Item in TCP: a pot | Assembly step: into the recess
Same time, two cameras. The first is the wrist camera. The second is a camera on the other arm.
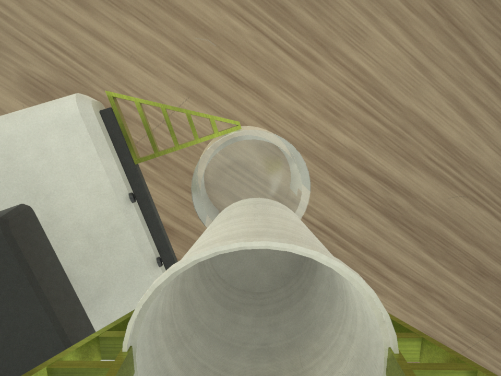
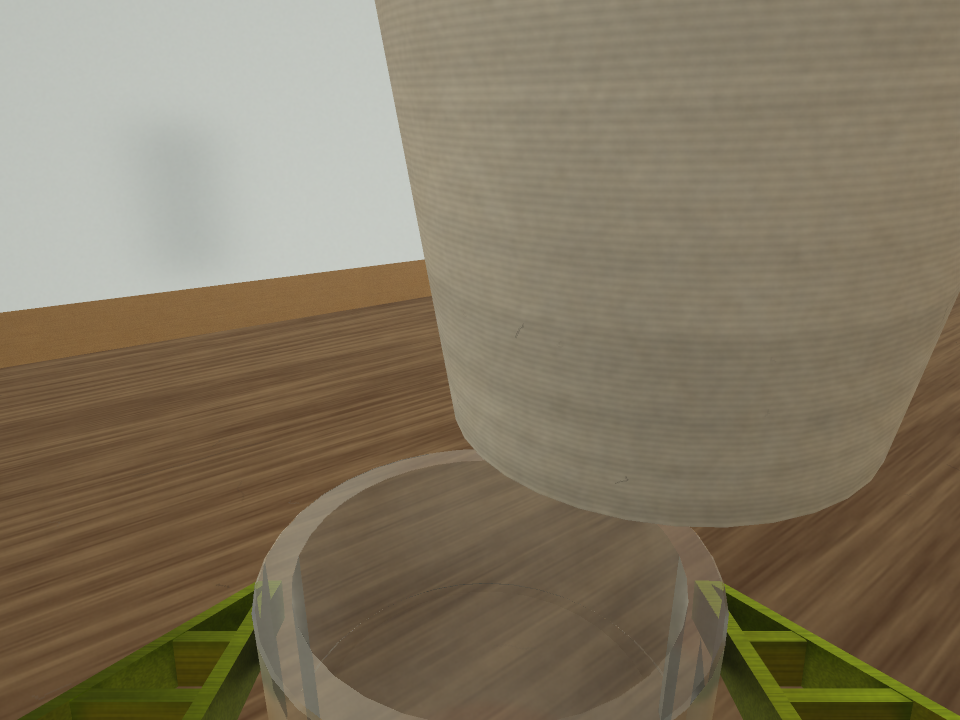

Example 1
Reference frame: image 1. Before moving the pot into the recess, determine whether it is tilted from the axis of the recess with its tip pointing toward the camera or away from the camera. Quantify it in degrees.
2.3 degrees away

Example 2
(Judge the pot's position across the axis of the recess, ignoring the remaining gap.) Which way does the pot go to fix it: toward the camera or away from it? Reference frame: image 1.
Toward the camera, 18.3 mm.

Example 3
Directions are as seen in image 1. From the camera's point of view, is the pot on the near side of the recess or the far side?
The far side.

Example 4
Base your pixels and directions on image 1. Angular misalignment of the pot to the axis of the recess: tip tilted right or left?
Right

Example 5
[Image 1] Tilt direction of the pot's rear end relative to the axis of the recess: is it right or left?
Left
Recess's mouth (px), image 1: (251, 190)
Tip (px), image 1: (257, 247)
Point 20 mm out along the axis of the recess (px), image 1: (255, 201)
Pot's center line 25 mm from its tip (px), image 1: (257, 274)
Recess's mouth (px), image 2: (489, 555)
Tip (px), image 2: (653, 394)
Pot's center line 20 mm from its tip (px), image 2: (668, 213)
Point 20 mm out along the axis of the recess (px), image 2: (489, 421)
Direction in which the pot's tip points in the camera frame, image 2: [0.04, 0.91, 0.42]
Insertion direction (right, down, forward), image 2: [0.00, 0.94, 0.35]
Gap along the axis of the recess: 26.1 mm
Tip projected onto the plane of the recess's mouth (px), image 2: (633, 583)
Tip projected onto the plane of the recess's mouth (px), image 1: (252, 226)

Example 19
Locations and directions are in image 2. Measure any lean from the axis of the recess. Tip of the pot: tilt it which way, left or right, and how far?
1.7° to the left

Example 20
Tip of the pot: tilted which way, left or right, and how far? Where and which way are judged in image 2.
1.7° to the right
